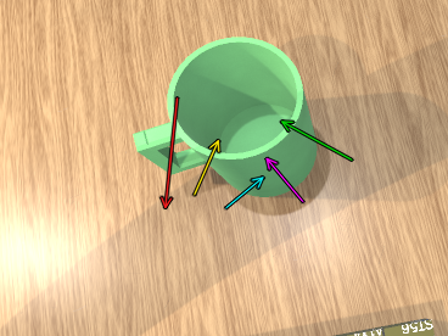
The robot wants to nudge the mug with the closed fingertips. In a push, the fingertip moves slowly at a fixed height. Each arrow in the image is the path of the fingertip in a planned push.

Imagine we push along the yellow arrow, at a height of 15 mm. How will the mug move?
It slides, and turns clockwise by about 25° (seen from above).
